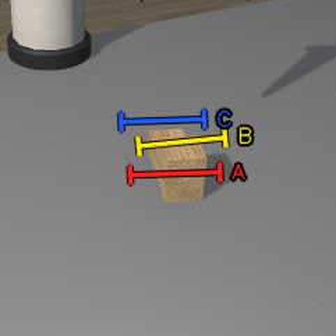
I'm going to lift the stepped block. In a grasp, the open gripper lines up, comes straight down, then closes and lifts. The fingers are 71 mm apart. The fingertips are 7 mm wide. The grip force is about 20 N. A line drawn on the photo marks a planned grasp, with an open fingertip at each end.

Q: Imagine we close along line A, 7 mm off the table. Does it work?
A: Yes
